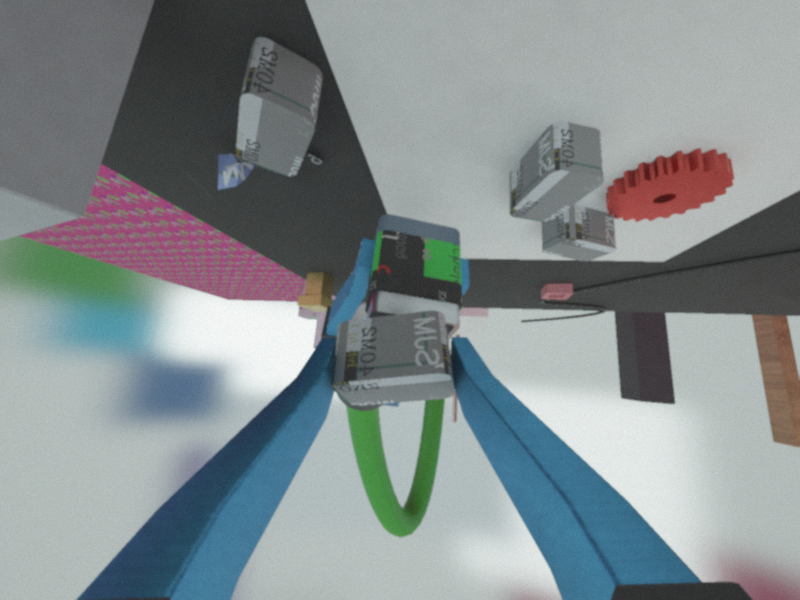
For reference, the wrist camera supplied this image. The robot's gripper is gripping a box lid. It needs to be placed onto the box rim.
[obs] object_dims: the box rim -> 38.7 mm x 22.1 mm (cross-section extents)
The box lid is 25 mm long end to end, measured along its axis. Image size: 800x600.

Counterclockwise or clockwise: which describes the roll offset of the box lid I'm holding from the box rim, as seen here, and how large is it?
Counterclockwise, 24°.
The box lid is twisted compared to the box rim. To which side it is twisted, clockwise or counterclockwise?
Counterclockwise
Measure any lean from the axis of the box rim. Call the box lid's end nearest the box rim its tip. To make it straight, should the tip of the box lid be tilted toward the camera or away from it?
The tip should be tilted 5° toward the camera.
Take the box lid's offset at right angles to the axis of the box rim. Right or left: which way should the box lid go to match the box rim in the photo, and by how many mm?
Right, 7 mm
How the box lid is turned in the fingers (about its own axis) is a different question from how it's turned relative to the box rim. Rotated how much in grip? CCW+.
+12°
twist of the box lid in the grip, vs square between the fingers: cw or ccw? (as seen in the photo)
ccw
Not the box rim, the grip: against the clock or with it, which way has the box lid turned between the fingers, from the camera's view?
against
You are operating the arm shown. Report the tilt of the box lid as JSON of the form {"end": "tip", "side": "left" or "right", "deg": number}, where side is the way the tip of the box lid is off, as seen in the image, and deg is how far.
{"end": "tip", "side": "left", "deg": 5}
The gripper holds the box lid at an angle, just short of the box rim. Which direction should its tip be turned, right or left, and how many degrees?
Right, 5 degrees
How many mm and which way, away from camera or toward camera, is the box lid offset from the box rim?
5 mm toward the camera.
